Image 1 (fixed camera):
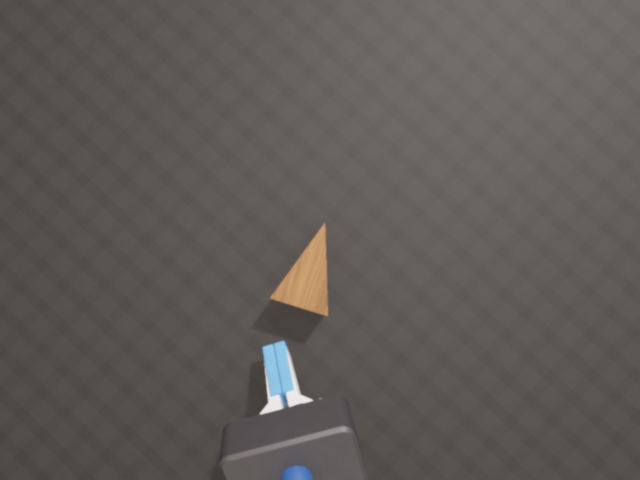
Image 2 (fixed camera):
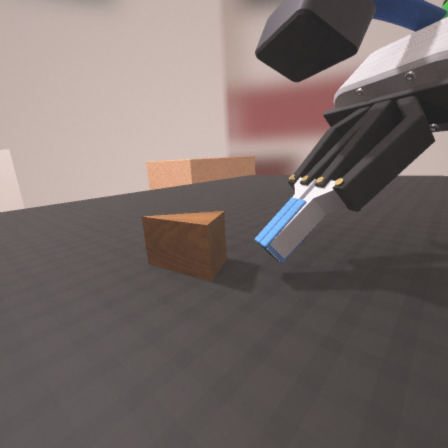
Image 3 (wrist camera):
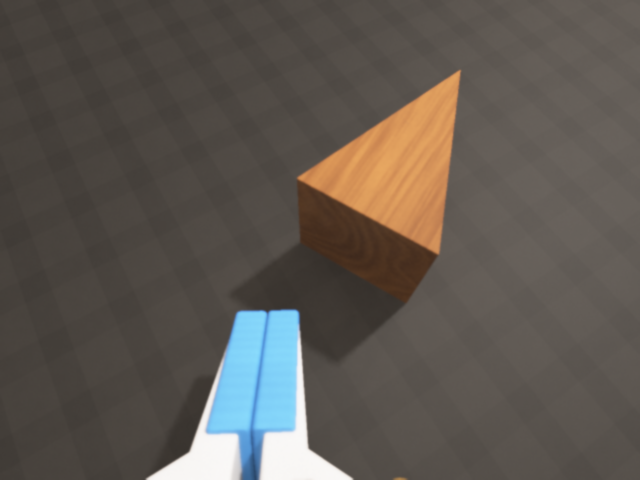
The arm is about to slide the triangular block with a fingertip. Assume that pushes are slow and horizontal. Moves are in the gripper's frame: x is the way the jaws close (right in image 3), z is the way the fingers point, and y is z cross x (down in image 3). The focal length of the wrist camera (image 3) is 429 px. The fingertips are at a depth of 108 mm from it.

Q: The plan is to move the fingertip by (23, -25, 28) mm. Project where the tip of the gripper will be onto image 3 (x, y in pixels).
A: (350, 210)

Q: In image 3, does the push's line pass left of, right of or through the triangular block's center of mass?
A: Left of it

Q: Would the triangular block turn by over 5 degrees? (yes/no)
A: yes

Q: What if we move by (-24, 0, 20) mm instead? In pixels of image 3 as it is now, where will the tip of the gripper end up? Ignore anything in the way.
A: (193, 302)
